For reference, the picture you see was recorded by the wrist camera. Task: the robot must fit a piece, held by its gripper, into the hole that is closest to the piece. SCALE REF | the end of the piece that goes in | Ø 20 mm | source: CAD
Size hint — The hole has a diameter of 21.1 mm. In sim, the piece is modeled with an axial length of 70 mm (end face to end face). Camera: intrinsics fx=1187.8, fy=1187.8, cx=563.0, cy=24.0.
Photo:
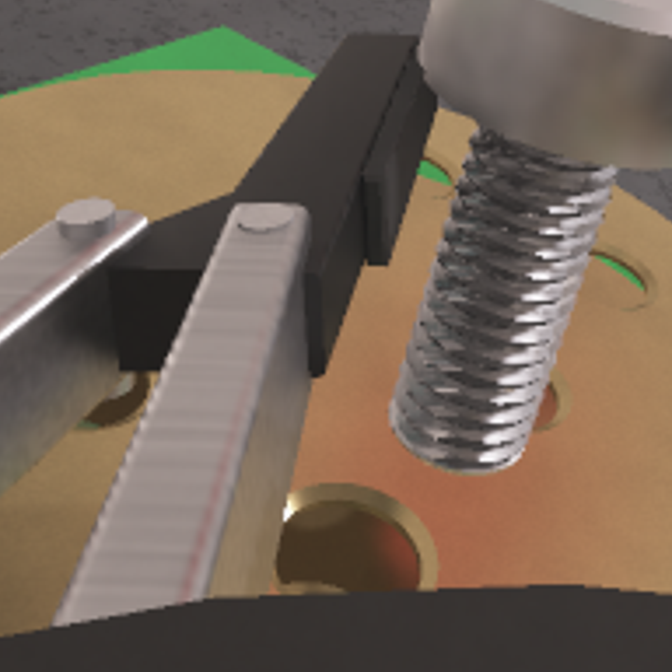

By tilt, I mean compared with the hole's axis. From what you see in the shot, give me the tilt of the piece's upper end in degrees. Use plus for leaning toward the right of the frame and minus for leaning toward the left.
-2°
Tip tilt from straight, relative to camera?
2° toward the camera.
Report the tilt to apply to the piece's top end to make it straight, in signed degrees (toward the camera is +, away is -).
+2°
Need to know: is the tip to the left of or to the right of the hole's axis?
right
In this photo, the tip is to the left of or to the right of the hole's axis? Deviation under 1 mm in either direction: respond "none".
right
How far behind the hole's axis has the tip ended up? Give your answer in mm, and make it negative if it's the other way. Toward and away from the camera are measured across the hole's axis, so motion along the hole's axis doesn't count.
7.6
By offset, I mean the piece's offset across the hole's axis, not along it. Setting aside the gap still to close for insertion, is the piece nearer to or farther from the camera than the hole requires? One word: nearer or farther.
farther
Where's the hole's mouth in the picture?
(350, 550)
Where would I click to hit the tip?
(456, 429)
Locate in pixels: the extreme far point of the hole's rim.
(371, 498)
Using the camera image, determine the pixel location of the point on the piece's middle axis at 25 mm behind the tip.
(505, 276)
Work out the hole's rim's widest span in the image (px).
153
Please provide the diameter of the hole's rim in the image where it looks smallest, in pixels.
119
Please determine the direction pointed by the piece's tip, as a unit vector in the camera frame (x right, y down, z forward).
[-0.29, 0.91, 0.30]
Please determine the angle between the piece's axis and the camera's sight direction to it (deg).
53
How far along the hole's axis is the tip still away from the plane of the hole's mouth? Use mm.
18.9 mm
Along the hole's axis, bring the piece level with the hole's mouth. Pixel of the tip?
(418, 531)
